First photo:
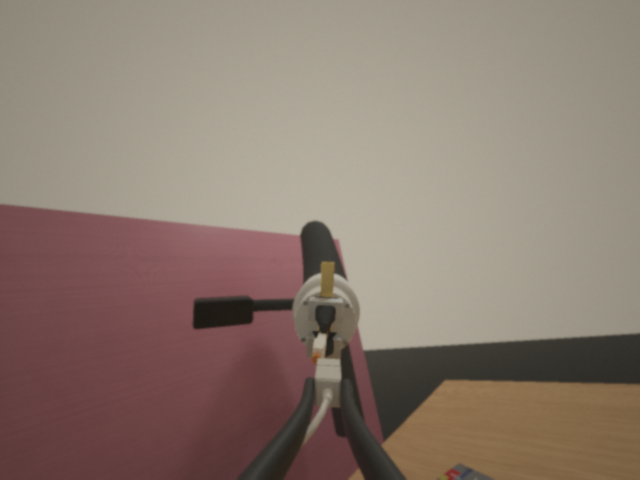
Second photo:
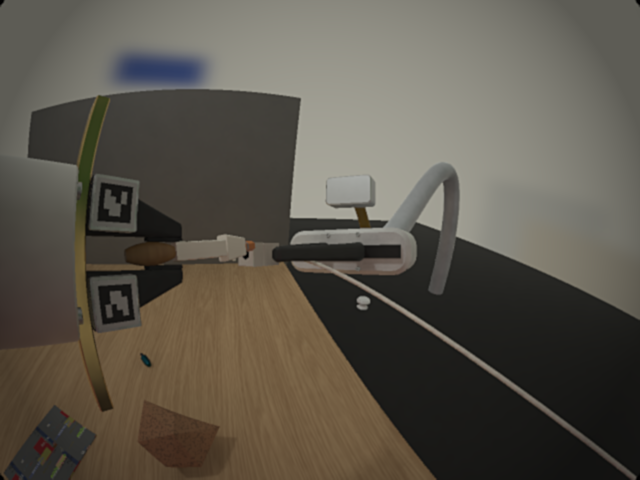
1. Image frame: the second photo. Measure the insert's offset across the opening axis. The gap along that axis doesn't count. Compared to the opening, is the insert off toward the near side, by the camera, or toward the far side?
Toward the near side, 7.5 mm.
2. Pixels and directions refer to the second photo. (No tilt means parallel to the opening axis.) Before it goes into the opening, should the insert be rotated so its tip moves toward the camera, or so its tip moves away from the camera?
It should be rotated so its tip moves away from the camera.
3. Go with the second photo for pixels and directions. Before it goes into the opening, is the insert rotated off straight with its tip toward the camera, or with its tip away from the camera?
It's rotated with its tip toward the camera.
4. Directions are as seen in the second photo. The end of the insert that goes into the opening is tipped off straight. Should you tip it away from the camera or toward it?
away
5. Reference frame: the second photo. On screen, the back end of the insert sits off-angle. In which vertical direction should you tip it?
Up
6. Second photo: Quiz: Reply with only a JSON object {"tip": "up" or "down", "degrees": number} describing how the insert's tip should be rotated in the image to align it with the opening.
{"tip": "down", "degrees": 4}
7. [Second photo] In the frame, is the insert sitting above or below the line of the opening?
Above
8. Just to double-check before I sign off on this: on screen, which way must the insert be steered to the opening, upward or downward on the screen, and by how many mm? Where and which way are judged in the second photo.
Downward, 4.8 mm
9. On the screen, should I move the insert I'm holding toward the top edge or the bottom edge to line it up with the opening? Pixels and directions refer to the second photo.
bottom
